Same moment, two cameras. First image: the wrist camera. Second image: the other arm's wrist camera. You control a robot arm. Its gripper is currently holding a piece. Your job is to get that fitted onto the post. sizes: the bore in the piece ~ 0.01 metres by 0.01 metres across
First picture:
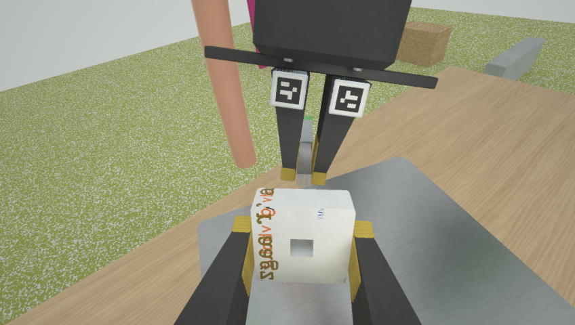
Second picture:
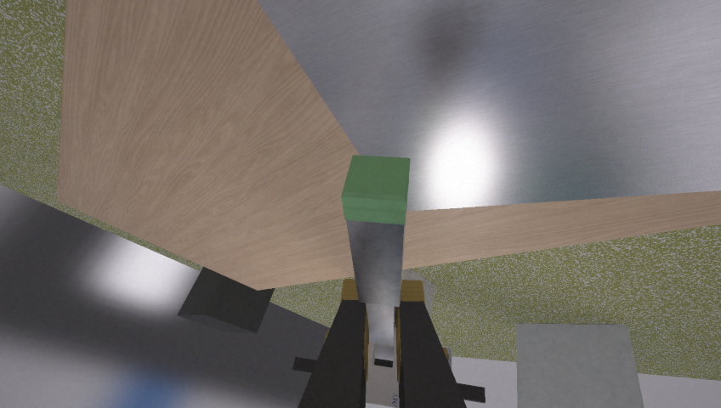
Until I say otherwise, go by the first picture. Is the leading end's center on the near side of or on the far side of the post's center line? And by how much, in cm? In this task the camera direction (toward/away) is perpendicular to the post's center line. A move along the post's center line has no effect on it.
Far side, 0.2 cm
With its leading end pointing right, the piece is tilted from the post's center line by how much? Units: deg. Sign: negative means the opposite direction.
-0.5
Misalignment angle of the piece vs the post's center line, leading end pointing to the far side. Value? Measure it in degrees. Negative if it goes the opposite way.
8.1
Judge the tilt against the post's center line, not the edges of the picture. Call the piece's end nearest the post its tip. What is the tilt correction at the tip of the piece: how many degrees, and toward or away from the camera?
8.1° toward the camera
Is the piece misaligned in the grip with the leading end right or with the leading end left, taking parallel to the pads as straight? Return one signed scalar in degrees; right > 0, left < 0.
-0.9
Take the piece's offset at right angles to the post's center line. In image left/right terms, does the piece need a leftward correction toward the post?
No
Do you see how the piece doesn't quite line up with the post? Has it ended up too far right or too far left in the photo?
It's ended up too far left.
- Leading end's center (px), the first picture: (301, 226)
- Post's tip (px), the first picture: (303, 180)
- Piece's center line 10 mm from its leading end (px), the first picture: (301, 240)
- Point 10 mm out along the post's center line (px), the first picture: (303, 190)
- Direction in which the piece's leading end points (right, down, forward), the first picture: [0.05, -0.43, 0.90]
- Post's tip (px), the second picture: (383, 332)
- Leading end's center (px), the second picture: (383, 355)
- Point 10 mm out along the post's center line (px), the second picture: (383, 341)
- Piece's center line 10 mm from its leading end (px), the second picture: (383, 365)
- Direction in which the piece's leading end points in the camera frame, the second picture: [-0.04, -0.77, -0.63]
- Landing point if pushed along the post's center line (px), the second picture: (381, 327)
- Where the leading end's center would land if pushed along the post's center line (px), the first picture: (302, 182)
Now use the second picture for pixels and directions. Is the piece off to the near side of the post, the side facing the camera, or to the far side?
far
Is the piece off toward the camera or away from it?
away
